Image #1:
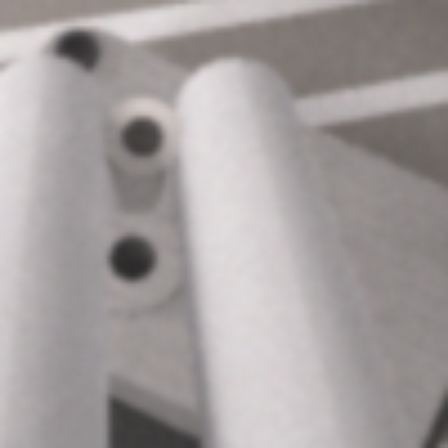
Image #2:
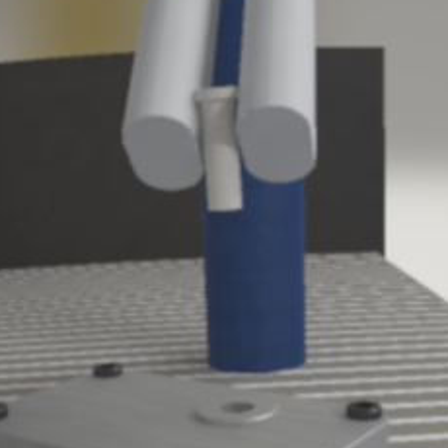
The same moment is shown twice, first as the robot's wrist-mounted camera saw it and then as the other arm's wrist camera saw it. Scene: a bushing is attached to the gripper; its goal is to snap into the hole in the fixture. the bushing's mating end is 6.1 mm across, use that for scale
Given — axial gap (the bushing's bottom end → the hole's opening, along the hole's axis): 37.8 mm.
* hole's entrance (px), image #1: (132, 258)
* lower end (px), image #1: (135, 190)
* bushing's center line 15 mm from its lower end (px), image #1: (140, 155)
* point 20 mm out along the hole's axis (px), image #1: (131, 227)
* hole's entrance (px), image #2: (236, 407)
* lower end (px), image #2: (225, 208)
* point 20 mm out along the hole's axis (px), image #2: (232, 304)
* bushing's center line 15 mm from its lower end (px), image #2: (219, 126)
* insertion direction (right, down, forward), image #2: [0.01, 0.95, 0.30]
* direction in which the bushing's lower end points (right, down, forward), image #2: [0.05, 0.95, 0.30]
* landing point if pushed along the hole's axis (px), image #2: (232, 407)
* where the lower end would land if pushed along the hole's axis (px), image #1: (137, 256)
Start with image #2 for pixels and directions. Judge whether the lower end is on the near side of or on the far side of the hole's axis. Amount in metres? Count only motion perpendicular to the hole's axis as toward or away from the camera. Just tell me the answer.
0.0002 m to the near side
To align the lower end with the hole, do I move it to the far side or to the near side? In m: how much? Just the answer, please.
0.0002 m to the far side
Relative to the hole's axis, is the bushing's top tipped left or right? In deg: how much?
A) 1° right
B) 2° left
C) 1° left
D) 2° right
B
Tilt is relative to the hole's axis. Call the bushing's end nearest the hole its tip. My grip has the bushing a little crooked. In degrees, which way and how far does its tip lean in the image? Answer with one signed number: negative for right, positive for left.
-2°
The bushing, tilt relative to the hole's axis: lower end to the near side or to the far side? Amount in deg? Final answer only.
0°
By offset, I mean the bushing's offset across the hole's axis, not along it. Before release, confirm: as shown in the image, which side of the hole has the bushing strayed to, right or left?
Left
